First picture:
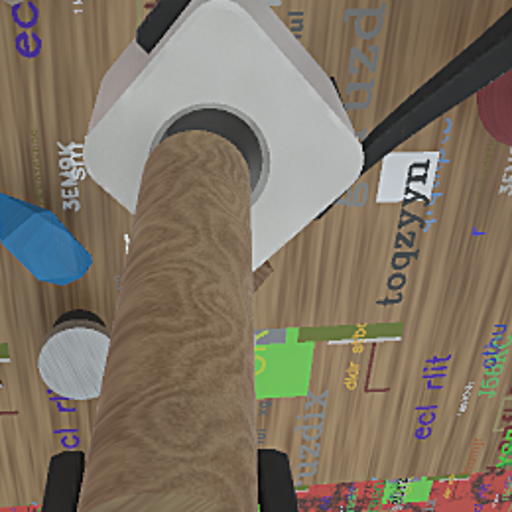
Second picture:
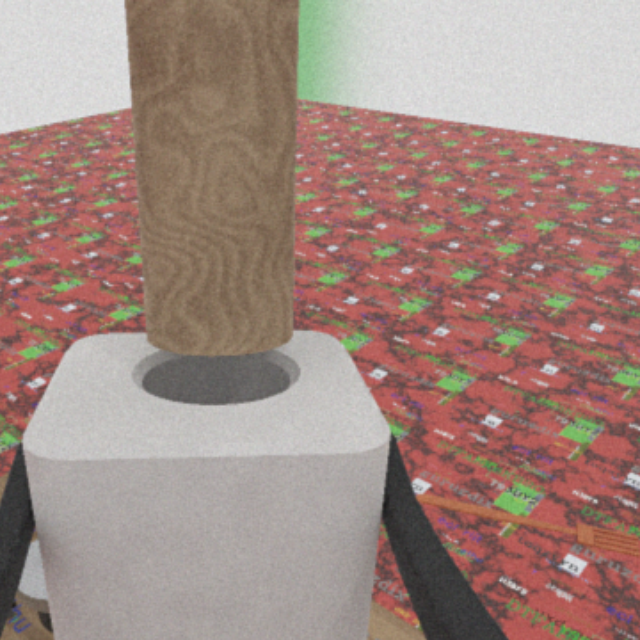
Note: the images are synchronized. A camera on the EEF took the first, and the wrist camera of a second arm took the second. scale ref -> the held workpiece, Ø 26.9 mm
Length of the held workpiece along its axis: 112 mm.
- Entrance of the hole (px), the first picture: (208, 167)
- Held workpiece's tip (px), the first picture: (195, 184)
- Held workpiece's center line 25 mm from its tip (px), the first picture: (191, 237)
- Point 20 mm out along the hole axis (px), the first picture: (210, 201)
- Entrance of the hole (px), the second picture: (216, 369)
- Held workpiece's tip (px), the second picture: (219, 335)
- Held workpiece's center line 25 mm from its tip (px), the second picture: (216, 192)
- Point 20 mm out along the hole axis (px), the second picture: (214, 260)
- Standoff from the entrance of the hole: 5 mm
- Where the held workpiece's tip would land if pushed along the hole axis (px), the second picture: (220, 362)
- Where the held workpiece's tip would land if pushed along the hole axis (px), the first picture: (195, 176)
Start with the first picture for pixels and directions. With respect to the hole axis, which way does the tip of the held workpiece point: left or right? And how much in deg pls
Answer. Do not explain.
3 deg right
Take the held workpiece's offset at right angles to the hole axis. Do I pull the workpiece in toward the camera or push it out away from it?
Pull it in toward the camera, 2 mm.
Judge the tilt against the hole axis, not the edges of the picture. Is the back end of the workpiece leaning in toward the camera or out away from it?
away
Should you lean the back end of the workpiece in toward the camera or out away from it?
toward
